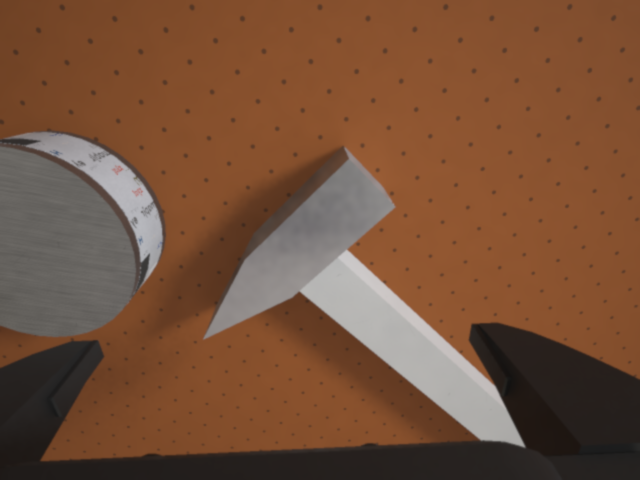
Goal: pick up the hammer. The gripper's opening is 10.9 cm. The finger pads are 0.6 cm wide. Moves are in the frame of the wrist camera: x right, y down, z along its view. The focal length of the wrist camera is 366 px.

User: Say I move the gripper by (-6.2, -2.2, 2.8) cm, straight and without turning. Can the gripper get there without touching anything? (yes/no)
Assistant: yes
